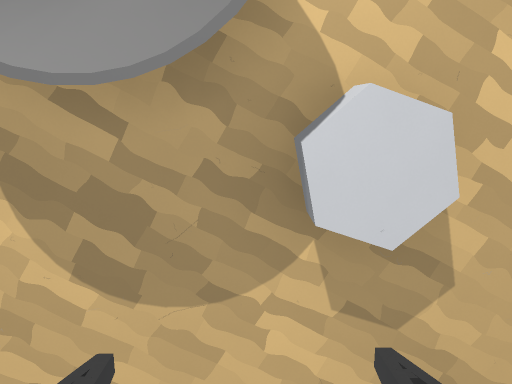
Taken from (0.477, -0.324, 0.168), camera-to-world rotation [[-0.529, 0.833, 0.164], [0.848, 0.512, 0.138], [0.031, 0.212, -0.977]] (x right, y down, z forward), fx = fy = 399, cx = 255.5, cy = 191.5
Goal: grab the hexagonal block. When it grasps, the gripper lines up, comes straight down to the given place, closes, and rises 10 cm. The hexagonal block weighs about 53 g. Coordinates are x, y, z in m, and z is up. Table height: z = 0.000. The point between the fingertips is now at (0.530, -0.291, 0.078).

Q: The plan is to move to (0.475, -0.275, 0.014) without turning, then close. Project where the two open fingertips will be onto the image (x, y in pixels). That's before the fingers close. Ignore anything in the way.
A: (268, 170) and (435, 169)

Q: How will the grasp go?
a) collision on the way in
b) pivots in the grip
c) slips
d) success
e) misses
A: a
